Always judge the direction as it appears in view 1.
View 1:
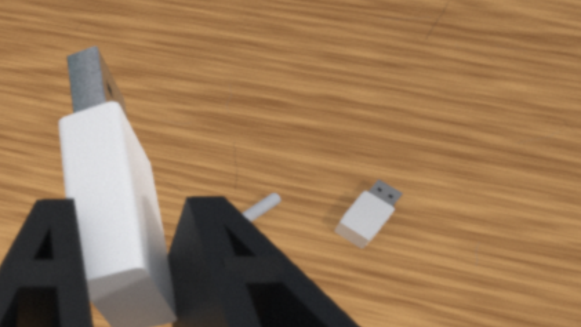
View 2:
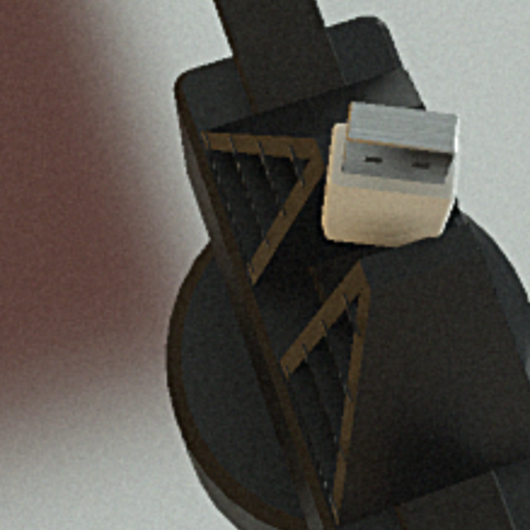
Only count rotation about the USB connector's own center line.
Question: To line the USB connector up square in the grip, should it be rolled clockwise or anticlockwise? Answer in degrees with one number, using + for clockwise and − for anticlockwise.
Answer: 26
